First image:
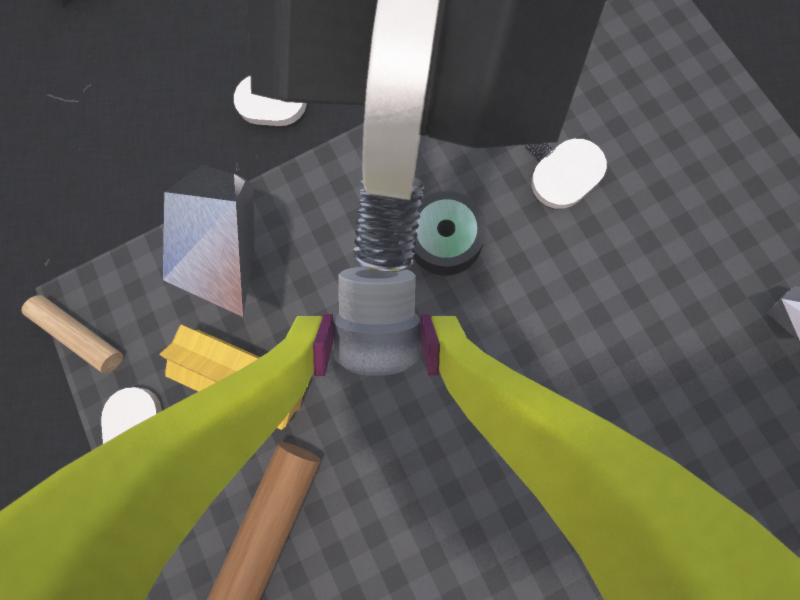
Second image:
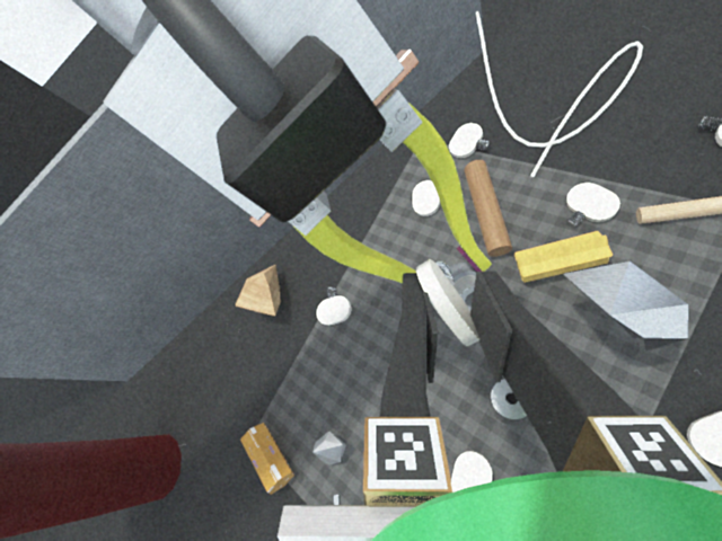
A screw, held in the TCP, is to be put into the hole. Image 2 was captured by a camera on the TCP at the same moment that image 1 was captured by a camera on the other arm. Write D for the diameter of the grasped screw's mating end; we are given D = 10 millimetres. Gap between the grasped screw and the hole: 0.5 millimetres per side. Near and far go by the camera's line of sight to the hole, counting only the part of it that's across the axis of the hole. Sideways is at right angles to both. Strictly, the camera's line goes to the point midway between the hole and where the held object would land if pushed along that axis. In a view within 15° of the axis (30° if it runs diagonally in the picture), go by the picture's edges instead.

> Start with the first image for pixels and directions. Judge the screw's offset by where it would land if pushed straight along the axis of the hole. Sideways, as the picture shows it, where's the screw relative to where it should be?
Too far right
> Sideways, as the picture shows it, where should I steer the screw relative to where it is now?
Further left
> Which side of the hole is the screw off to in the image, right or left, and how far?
Right, 1 mm
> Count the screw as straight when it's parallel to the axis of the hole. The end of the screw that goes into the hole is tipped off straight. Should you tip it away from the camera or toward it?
toward
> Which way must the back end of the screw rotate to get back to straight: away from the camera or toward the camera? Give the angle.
Away from the camera, 10.2°
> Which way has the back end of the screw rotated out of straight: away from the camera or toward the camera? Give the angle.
Toward the camera, 10.2°
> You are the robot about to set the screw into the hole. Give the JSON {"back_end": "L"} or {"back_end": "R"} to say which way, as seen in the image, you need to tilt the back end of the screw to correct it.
{"back_end": "L"}
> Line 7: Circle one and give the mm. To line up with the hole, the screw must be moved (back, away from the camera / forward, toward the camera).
Back, away from the camera, 44 mm
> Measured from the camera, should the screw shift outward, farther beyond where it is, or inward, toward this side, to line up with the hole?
Outward
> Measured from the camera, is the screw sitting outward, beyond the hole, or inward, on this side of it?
Inward
